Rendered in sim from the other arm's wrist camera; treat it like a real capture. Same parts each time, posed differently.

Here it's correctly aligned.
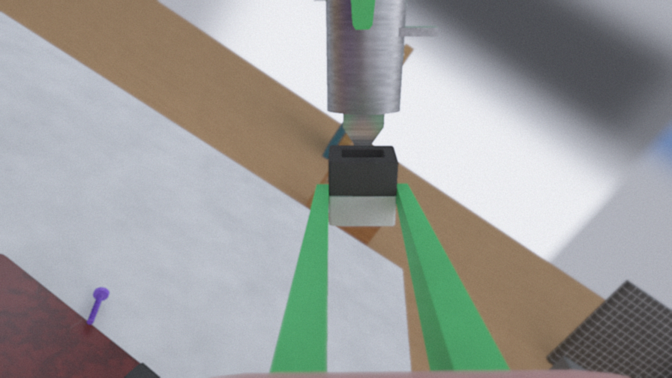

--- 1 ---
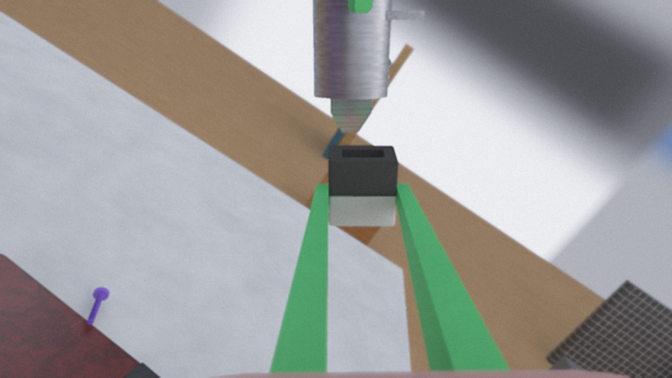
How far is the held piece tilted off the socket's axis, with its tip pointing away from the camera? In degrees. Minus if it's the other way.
-3

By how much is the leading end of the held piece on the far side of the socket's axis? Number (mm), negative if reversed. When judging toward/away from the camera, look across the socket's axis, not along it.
-0.2

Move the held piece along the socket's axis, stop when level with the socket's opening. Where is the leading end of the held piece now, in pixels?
[350, 152]

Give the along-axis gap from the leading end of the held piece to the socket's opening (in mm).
7.6 mm
